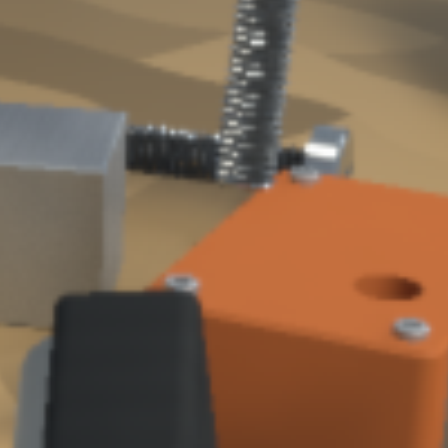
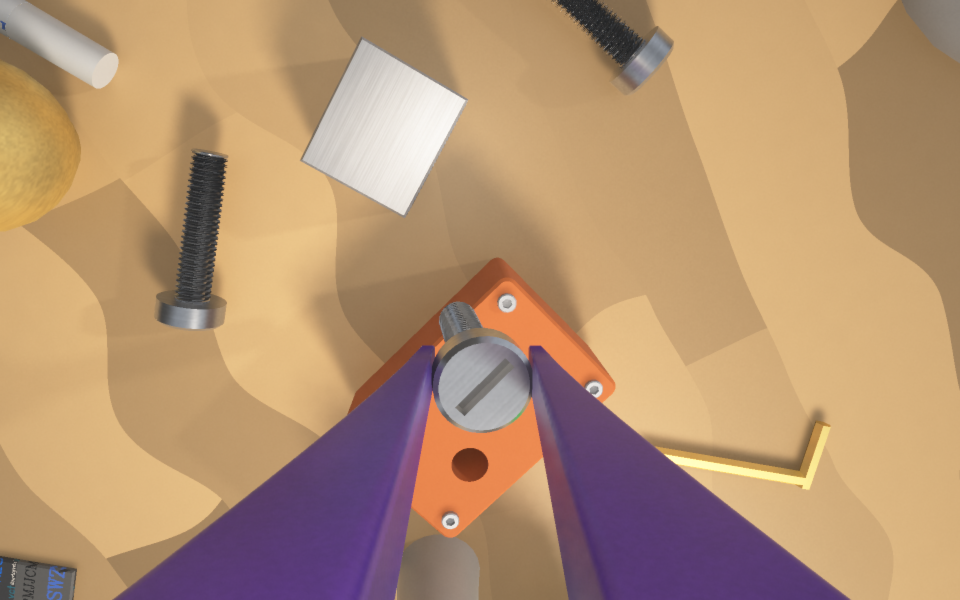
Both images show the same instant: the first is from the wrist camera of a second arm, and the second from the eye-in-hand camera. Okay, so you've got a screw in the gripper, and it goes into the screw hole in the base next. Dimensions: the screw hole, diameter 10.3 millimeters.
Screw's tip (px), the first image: (243,181)
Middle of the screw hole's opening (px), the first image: (387,287)
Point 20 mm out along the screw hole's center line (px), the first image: (401,153)
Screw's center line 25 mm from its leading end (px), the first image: (264,22)
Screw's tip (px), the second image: (457,319)
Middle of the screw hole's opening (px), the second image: (469,464)
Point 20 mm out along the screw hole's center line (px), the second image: (472,503)
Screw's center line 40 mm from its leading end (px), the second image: (477,369)
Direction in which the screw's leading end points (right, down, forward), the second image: [-0.14, -0.22, 0.97]
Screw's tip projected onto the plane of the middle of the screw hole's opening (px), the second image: (457,317)
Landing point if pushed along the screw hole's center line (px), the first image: (243,194)
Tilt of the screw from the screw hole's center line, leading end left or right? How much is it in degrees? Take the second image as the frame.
Left, 5°
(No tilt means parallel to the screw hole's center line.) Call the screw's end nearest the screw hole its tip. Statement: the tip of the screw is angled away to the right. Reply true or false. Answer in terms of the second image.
false
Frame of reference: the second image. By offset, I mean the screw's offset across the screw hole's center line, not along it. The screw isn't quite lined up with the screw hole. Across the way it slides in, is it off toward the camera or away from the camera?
toward
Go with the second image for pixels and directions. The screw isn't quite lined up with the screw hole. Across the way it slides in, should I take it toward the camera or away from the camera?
away
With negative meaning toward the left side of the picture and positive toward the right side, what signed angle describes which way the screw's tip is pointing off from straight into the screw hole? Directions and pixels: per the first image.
-4°
